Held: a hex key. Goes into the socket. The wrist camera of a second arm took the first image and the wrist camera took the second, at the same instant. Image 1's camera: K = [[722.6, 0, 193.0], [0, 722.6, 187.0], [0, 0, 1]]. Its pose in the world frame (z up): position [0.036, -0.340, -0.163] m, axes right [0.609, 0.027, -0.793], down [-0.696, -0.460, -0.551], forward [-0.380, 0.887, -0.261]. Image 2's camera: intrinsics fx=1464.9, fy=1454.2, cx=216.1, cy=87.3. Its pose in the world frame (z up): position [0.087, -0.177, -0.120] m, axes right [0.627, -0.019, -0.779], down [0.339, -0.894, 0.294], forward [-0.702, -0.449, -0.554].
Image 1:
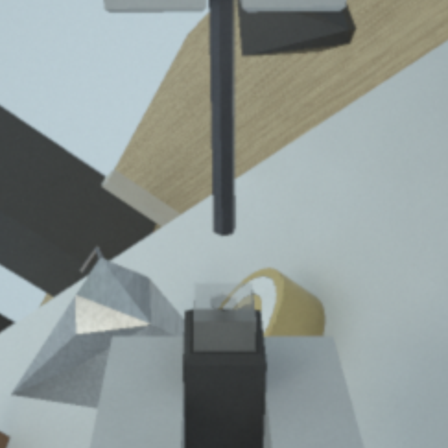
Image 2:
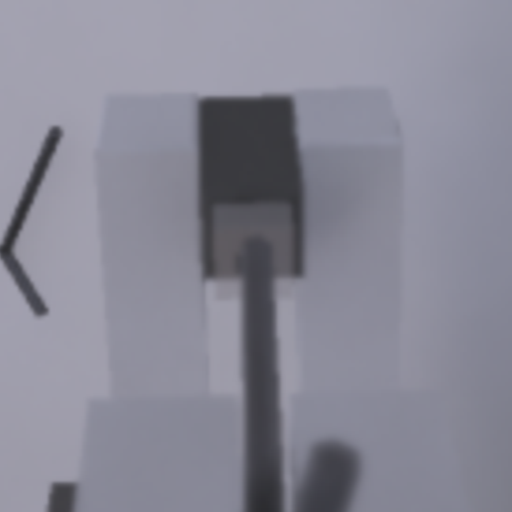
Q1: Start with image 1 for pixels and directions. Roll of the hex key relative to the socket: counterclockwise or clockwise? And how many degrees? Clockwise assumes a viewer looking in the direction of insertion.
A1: Can't tell exactly from this view: probably between 35 degrees clockwise and 5 degrees clockwise. I'd look again from closer, or from another side.

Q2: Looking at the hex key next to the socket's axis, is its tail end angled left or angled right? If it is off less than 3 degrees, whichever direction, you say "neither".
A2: neither

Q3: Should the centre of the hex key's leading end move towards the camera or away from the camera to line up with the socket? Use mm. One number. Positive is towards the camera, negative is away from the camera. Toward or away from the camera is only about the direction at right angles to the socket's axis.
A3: 6.5

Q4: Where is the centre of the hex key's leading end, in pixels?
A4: [224, 231]

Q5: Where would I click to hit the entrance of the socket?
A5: [224, 301]

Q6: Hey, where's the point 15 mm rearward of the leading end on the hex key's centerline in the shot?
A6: [223, 129]

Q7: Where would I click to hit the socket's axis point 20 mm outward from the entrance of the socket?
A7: [225, 167]

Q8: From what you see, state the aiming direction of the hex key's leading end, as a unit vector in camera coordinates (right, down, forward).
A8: [0.03, 0.90, 0.44]

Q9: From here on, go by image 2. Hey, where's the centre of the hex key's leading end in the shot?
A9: [256, 247]

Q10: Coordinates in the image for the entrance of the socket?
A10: [253, 264]

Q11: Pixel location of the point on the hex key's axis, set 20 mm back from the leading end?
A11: [260, 372]

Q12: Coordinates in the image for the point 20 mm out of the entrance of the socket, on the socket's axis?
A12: [260, 387]

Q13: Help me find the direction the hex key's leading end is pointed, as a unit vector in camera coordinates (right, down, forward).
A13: [0.01, -0.43, 0.90]

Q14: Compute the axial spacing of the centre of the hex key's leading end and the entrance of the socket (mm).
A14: 7.0

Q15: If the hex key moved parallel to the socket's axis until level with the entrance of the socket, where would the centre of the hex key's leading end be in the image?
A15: [254, 209]

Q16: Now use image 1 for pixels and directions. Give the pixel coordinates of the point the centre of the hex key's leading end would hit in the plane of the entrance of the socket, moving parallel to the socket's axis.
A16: [224, 274]

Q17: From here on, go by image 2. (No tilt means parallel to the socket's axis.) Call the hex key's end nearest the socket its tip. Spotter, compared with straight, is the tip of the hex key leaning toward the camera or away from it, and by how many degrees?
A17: Away from the camera, 2°

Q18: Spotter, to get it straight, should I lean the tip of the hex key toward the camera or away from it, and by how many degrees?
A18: Toward the camera, 2°

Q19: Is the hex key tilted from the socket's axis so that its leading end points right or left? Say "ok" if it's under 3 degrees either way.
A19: ok

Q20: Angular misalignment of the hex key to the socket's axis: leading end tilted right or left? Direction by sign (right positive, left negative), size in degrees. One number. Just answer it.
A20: 1
